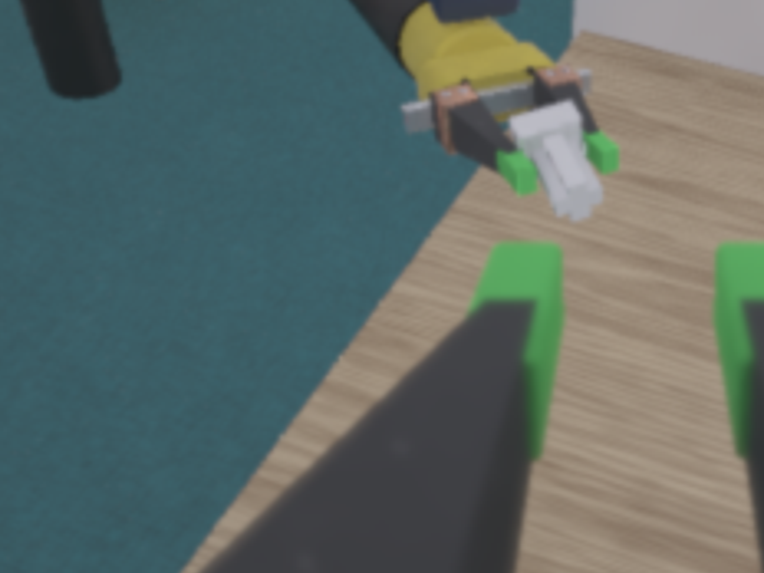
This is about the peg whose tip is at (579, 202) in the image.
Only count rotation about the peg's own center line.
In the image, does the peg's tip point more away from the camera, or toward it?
Toward
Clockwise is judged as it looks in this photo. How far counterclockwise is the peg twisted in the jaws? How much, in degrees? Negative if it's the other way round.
9
